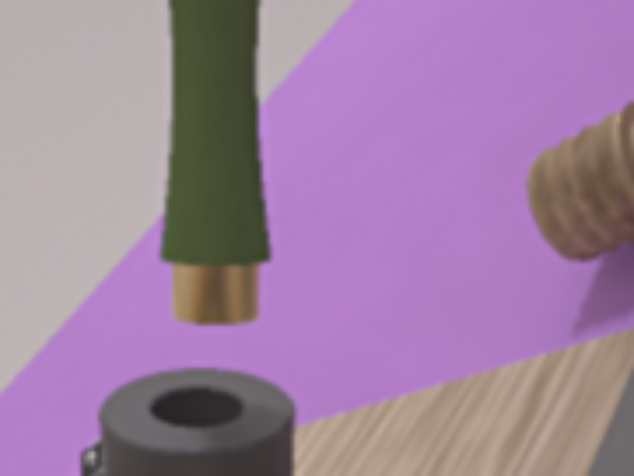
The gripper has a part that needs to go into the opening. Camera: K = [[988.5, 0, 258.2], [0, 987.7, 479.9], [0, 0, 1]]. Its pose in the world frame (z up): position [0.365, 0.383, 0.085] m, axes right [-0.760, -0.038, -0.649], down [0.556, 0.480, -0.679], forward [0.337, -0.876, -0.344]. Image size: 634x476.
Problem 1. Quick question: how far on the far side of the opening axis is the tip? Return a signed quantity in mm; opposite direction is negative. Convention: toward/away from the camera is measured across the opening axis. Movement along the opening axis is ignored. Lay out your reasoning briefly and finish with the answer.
Tip at [215, 317], opening at [197, 405]
Gap along the axis ≈ 9.7 mm
Pushed straight in, it lands at [217, 396]
Its miss has a component of 9.3 px away from the camera
Scale that way ≈ 3.73 px/mm
Offset = 9.3 / 3.73 = 2.5 mm
=> 2.5
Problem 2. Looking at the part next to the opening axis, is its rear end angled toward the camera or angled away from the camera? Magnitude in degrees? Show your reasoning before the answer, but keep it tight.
If it were straight, the part would be seen about 69° from end-on
It's seen about 80° from end-on
Its rear end leans 80 - 69 = 11° away from the camera, so its tip points toward the camera
=> Away, 11°
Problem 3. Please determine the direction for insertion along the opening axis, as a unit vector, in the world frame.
[0.65, -0.02, -0.76]
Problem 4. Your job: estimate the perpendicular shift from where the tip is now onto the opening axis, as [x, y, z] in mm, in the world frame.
[1.6, 2.7, 1.3]
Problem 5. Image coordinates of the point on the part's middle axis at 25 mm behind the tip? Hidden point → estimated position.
[214, 76]
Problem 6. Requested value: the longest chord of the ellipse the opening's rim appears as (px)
93 px
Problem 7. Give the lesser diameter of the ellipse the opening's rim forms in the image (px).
40 px
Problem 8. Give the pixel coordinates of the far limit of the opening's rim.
[197, 386]
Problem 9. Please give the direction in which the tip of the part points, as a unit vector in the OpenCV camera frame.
[-0.01, 0.94, 0.34]
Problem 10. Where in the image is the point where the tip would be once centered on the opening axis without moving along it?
[195, 326]
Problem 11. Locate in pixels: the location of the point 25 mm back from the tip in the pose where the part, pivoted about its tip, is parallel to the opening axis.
[212, 78]
